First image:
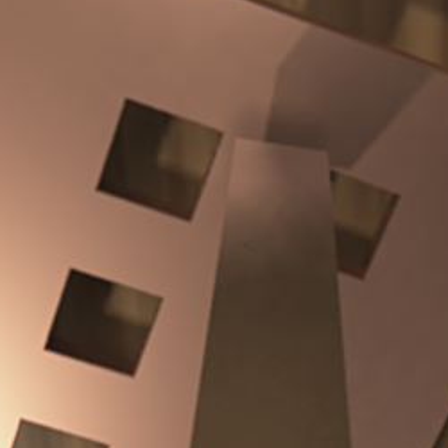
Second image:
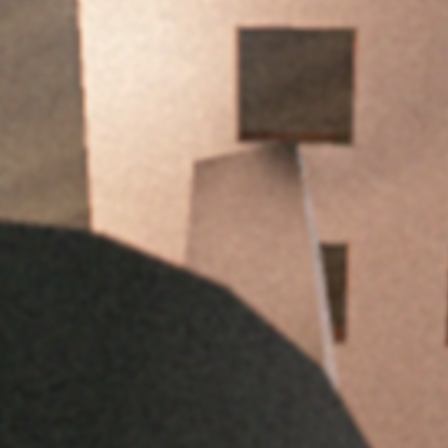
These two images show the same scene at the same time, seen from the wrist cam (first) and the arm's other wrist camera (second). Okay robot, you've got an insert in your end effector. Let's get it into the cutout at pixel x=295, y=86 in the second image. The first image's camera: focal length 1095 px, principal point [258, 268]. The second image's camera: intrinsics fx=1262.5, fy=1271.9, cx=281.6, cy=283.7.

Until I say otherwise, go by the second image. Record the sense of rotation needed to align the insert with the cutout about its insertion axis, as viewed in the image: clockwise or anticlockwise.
clockwise

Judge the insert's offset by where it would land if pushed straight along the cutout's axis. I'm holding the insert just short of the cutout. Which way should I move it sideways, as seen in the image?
Right.

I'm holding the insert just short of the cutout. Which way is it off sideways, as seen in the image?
Left.

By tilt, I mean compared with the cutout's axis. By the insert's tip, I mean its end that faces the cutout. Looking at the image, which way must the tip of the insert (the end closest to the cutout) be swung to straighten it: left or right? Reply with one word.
right

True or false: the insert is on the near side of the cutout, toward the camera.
False

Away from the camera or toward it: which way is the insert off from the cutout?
away

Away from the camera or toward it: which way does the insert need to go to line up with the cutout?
toward
